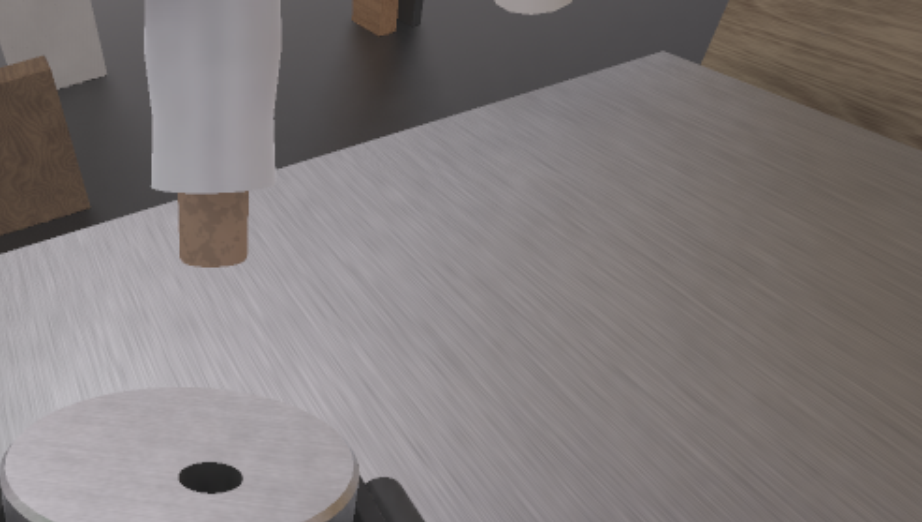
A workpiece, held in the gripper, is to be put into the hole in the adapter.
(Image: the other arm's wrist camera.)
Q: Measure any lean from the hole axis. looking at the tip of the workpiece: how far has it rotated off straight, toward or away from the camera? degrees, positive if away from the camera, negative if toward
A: +4°
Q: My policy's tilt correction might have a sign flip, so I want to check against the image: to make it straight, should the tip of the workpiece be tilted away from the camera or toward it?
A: The tip should be tilted toward the camera.
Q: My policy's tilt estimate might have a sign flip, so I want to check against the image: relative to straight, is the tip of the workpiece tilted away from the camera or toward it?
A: The tip is tilted away from the camera.
